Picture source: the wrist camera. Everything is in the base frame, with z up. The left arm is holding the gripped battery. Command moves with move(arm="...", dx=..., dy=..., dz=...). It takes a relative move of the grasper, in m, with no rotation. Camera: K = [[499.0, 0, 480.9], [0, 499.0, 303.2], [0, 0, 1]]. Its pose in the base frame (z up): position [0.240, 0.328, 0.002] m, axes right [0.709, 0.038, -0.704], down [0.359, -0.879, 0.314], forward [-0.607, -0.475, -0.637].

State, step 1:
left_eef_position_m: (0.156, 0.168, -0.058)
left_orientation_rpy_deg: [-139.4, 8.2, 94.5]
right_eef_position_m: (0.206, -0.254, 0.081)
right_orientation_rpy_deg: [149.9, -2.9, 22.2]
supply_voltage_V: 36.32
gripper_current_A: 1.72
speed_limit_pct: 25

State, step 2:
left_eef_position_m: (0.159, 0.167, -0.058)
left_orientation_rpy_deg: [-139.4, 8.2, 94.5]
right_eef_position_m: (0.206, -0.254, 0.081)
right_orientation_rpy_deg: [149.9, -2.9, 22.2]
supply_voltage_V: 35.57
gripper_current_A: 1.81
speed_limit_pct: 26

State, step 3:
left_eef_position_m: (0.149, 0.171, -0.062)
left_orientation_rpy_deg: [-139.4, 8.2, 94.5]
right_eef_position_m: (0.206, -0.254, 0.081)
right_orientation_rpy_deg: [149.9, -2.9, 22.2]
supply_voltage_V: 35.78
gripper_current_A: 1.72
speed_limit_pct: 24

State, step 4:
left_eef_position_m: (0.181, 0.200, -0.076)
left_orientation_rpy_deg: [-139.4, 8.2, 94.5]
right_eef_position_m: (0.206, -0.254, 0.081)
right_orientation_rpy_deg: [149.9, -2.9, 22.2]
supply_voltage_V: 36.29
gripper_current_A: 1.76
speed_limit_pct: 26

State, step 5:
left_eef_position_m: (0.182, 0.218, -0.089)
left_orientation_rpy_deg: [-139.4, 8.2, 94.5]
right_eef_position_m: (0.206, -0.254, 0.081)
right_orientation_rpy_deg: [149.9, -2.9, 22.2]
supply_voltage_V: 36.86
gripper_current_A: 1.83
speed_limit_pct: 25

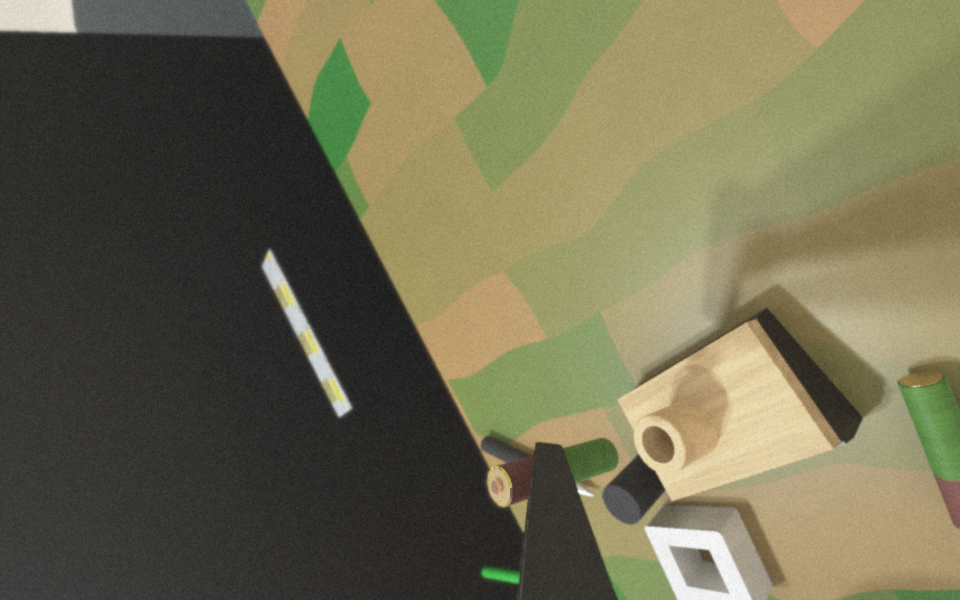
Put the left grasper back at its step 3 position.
move(arm="left", dx=-0.033, dy=-0.047, dz=0.027)
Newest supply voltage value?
36.86 V
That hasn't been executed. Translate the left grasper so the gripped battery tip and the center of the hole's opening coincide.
move(arm="left", dx=0.009, dy=-0.002, dz=-0.018)
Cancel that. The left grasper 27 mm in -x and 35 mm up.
move(arm="left", dx=-0.027, dy=0.000, dz=0.035)
